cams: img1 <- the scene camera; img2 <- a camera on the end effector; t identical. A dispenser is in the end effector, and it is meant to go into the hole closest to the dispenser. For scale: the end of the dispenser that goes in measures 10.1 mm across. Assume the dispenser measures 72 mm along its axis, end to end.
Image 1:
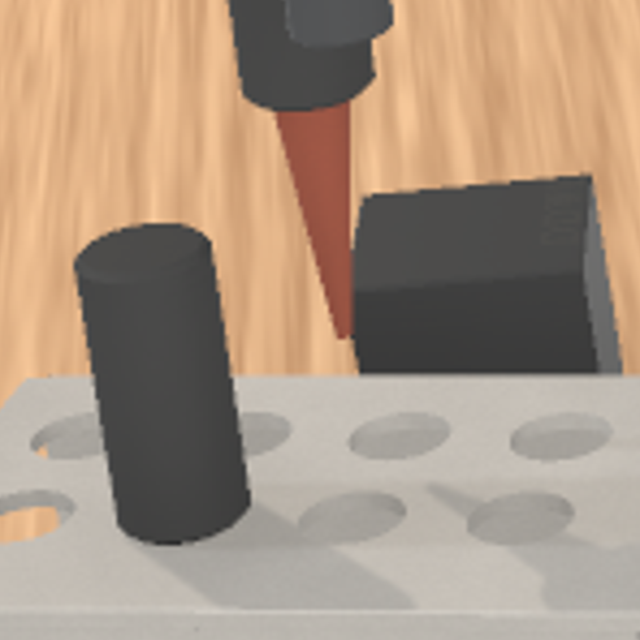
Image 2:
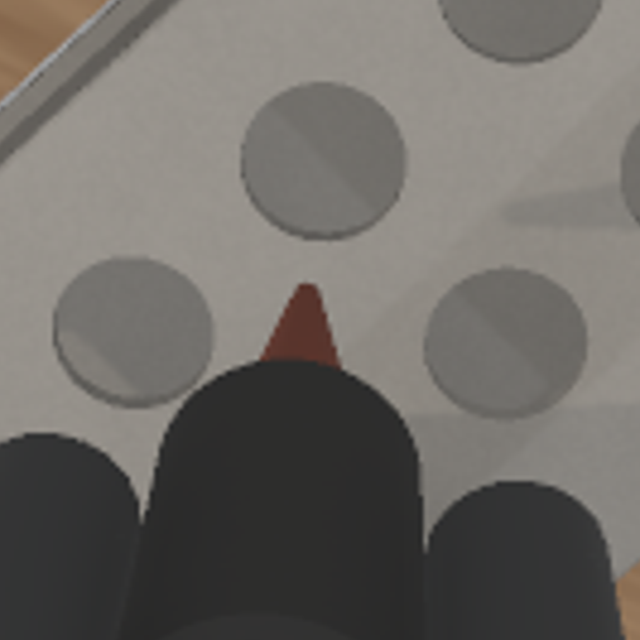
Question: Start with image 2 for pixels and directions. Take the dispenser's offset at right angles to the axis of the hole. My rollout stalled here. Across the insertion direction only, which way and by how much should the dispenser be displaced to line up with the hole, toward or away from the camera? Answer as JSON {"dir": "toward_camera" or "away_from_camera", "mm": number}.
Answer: {"dir": "toward_camera", "mm": 5.6}
